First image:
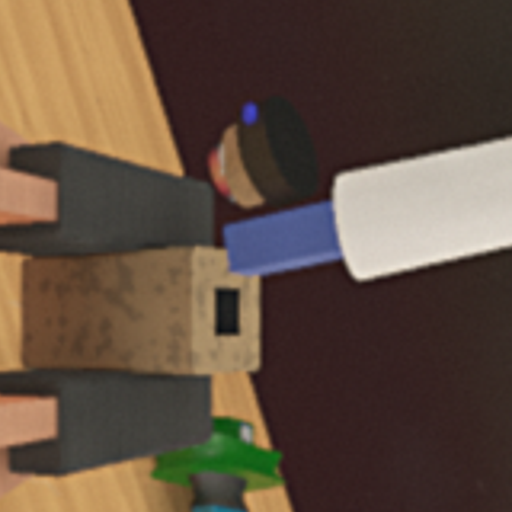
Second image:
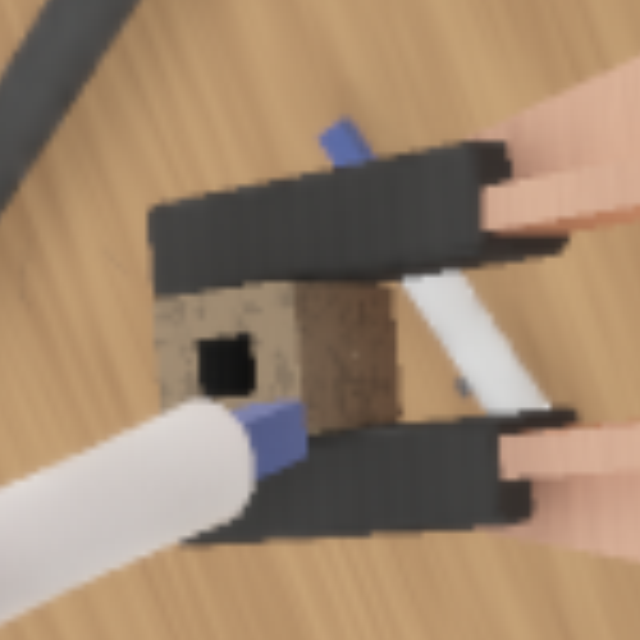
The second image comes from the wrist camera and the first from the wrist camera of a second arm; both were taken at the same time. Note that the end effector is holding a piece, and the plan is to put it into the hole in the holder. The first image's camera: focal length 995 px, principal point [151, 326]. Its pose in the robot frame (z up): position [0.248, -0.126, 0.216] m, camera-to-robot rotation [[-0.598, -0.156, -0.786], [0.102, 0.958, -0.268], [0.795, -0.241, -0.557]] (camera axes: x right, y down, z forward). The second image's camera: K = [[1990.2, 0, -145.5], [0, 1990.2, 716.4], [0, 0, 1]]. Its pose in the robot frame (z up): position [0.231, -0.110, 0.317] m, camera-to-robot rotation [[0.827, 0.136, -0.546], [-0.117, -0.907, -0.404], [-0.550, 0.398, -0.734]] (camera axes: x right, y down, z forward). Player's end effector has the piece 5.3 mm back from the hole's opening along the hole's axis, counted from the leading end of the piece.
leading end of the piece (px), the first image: [236, 252]
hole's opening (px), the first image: [227, 311]
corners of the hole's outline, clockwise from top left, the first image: [213, 286], [240, 287], [240, 335], [213, 335]
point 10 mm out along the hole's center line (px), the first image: [312, 310]
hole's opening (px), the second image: [226, 366]
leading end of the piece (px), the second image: [281, 428]
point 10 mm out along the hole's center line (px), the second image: [175, 369]
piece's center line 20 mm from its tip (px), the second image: [149, 488]
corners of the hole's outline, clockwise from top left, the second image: [196, 340], [252, 332], [257, 394], [201, 400]
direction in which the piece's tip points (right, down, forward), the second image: [0.64, -0.32, 0.70]
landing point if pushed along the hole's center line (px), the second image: [306, 425]
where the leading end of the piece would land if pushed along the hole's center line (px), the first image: [191, 254]
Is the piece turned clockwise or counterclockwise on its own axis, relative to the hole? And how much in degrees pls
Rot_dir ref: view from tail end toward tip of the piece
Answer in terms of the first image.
Hard to tell from this view: somewhere between 23 degrees clockwise and 7 degrees counterclockwise. I'd look again from closer, or from another side.
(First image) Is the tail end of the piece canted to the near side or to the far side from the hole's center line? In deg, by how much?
8 degrees to the far side
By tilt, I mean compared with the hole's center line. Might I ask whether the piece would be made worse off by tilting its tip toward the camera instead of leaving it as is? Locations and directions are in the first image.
Yes
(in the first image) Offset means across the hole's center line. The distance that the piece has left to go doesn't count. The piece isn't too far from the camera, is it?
No, it isn't.
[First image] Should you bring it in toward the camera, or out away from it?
Out away from it
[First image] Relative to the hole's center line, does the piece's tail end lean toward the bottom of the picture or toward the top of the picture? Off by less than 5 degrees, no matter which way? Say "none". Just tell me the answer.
up
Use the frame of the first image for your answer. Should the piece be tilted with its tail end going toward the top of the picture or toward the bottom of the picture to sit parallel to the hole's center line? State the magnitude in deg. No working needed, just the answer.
9 degrees down
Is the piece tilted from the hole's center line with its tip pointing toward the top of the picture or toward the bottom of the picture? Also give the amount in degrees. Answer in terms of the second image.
10 degrees up
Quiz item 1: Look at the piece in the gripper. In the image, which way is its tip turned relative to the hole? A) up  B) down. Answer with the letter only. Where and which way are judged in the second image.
A
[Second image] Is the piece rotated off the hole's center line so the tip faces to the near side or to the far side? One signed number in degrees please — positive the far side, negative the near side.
-7
